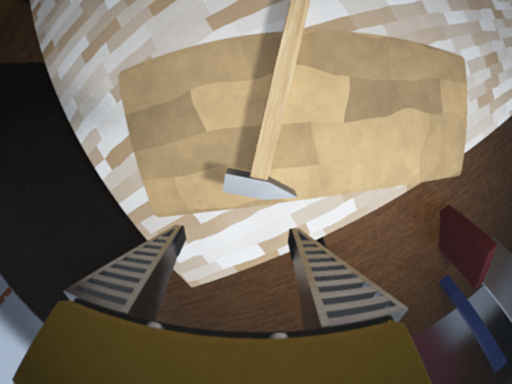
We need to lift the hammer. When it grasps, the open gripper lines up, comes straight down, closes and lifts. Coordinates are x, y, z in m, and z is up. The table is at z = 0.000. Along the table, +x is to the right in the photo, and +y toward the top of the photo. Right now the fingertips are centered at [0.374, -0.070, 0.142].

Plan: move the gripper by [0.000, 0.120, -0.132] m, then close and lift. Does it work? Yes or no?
No
